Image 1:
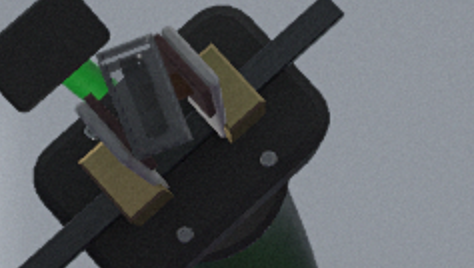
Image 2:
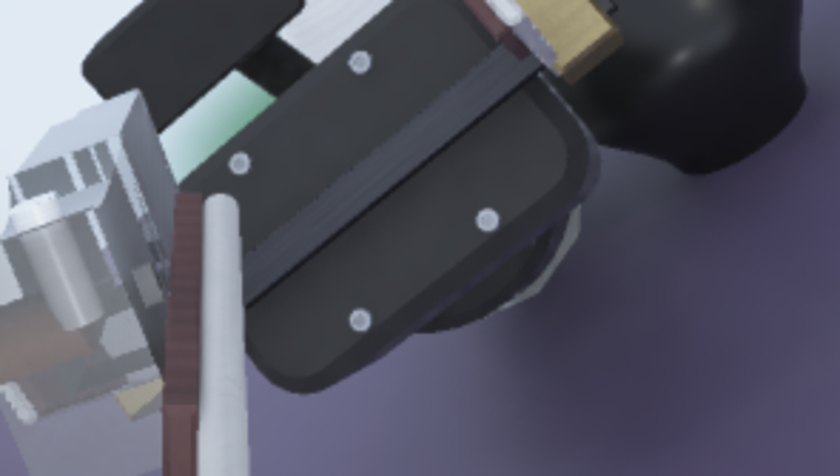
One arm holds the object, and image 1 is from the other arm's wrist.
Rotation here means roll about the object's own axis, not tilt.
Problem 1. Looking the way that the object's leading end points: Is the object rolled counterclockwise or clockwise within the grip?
counterclockwise
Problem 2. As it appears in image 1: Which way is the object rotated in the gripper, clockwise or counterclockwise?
clockwise
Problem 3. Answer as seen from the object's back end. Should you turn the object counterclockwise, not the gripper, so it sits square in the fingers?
no
